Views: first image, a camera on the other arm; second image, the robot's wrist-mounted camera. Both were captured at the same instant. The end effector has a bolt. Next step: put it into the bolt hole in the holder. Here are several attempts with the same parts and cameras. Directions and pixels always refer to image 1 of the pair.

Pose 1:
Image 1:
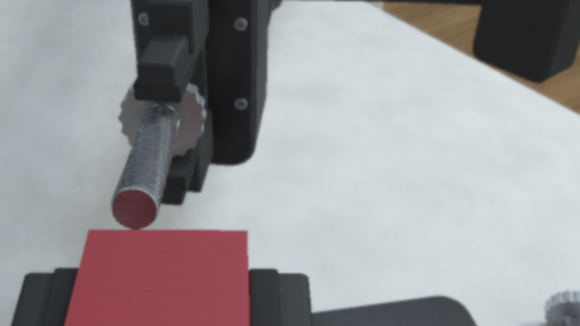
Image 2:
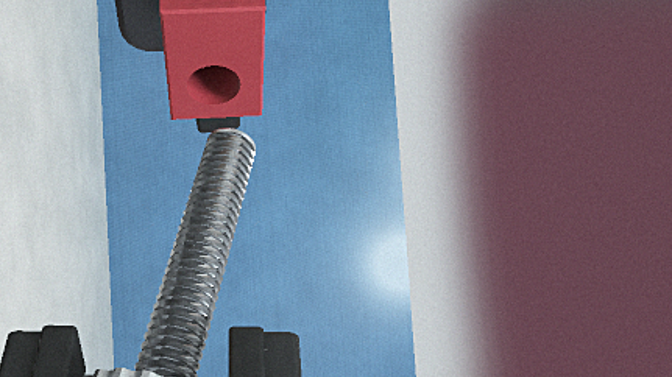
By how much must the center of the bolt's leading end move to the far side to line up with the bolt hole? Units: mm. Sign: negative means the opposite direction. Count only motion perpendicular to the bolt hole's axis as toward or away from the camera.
2.5

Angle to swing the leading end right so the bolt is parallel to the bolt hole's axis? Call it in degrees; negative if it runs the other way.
3

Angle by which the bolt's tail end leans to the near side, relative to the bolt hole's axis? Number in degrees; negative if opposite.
-15
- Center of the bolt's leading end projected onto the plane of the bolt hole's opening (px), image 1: (126, 254)
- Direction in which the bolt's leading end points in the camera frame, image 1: [0.01, 0.38, -0.93]

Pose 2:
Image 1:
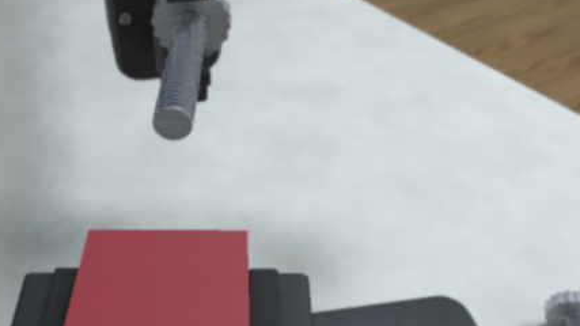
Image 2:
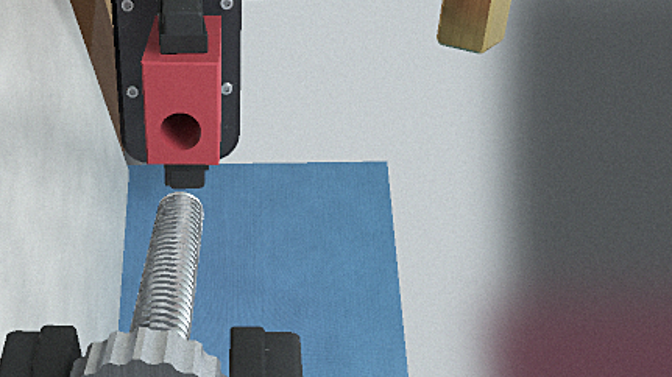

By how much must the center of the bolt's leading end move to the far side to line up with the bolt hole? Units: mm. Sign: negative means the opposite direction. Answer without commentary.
3.5

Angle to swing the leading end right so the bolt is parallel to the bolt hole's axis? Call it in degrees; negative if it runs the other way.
2

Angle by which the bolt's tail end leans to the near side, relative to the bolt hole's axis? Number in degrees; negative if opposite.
-1
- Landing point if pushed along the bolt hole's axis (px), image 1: (154, 255)
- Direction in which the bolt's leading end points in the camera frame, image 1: [-0.02, 0.60, -0.80]

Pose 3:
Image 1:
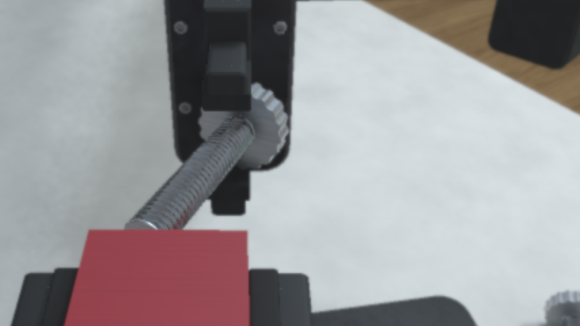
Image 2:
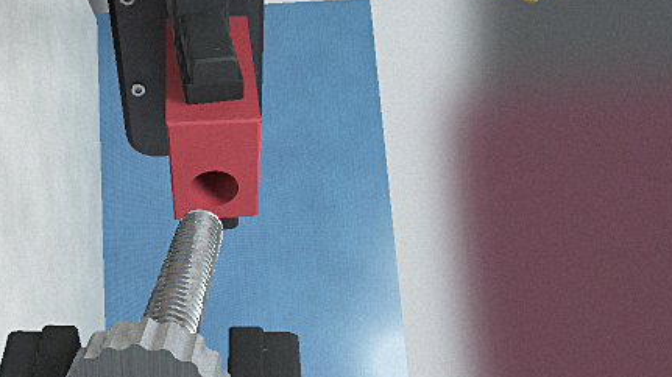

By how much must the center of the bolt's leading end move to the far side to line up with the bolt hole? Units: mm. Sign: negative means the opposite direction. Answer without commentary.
-4.4

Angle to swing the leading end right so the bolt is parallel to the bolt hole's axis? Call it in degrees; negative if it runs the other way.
23

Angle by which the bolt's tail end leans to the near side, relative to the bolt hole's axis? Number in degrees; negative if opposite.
-5
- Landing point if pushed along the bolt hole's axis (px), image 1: (136, 276)
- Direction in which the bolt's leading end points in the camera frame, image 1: [-0.36, 0.44, -0.82]

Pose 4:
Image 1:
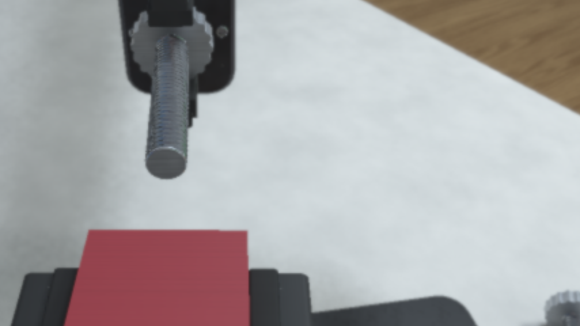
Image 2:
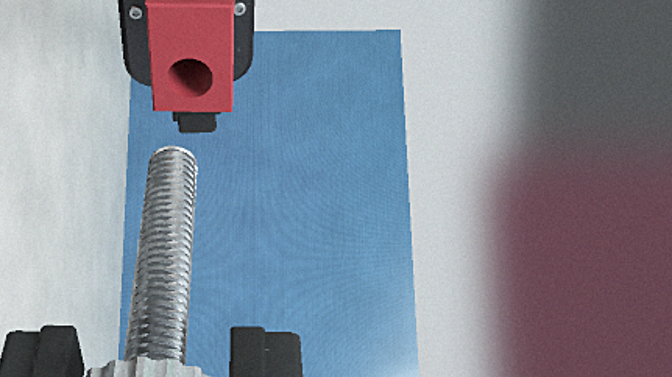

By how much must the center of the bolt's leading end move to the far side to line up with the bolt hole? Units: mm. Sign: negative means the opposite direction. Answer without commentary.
-1.8

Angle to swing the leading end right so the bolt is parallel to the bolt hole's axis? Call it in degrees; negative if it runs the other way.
-3
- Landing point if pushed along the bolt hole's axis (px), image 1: (151, 271)
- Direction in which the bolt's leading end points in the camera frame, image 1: [0.06, 0.62, -0.79]

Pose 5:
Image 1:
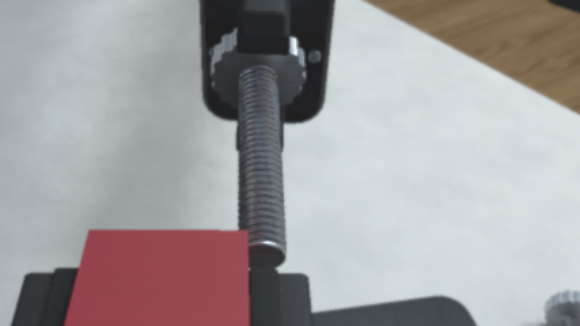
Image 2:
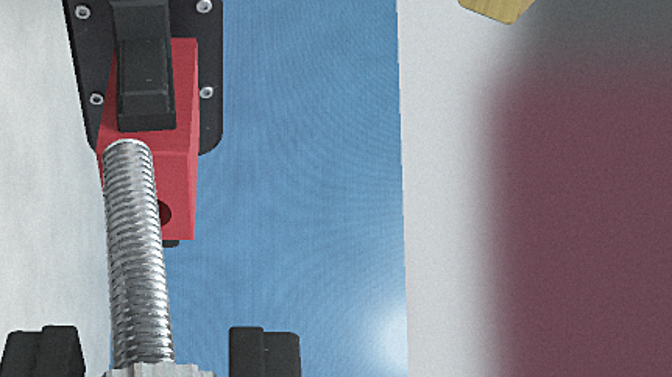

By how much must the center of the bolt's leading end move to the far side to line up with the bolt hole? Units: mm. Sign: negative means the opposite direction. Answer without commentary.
-1.0

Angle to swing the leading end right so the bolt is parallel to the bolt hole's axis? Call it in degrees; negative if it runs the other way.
0

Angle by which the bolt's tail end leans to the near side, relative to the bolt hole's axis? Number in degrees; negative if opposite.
9
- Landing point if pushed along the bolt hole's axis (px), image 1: (263, 273)
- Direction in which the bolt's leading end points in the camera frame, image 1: [0.00, 0.73, -0.68]

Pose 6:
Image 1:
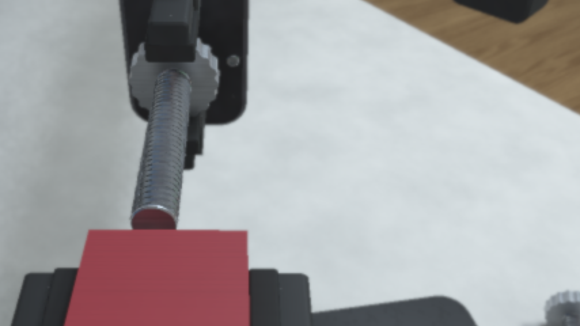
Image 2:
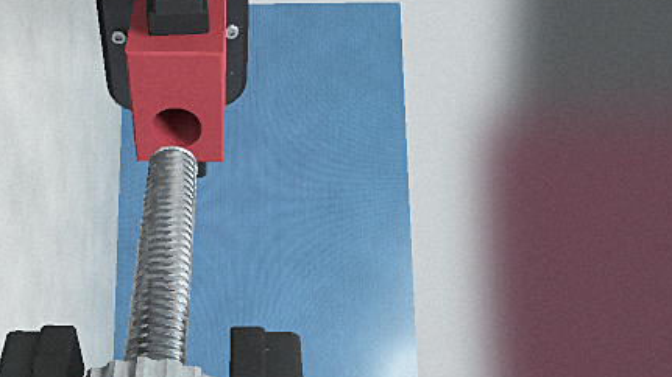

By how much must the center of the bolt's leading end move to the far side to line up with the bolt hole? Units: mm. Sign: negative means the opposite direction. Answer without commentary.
0.0

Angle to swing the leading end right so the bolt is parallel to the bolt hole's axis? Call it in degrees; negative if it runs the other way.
0

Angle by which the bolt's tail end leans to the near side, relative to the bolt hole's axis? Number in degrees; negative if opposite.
0
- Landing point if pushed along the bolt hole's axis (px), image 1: (147, 265)
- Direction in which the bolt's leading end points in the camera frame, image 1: [0.00, 0.61, -0.79]
